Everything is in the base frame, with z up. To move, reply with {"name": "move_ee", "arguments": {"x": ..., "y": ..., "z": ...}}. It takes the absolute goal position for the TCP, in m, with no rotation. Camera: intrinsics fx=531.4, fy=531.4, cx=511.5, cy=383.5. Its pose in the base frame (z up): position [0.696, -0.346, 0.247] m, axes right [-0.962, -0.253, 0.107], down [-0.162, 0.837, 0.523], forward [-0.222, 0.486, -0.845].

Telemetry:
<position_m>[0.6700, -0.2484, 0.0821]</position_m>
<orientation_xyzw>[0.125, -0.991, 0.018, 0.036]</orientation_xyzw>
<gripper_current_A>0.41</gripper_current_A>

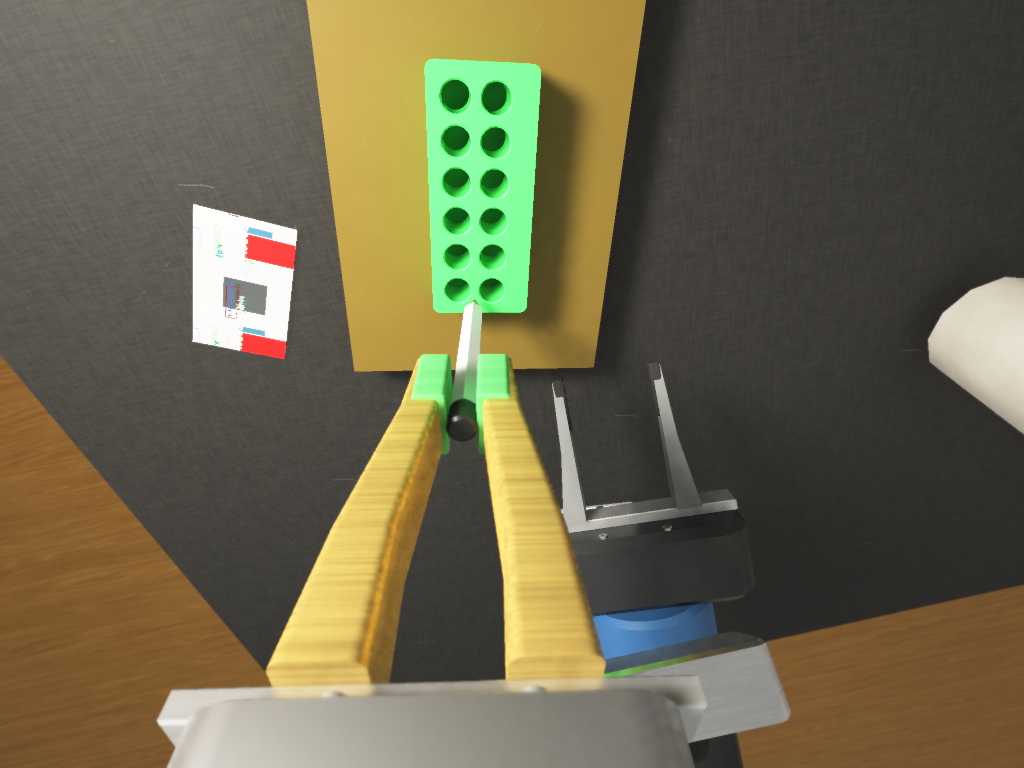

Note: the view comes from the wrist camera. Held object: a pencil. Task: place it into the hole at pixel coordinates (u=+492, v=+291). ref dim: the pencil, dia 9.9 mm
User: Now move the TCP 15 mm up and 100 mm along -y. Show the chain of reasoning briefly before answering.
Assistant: Now at [0.6700, -0.2484, 0.0821]
Move by [0.0000, -0.1000, 0.0150]
x: 0.6700 + 0.0000 = 0.6700
y: -0.2484 - 0.1000 = -0.3484
z: 0.0821 + 0.0150 = 0.0971
So: {"name": "move_ee", "arguments": {"x": 0.6700, "y": -0.3484, "z": 0.0971}}
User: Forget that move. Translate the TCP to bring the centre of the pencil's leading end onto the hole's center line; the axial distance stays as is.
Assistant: {"name": "move_ee", "arguments": {"x": 0.6616, "y": -0.2542, "z": 0.0821}}
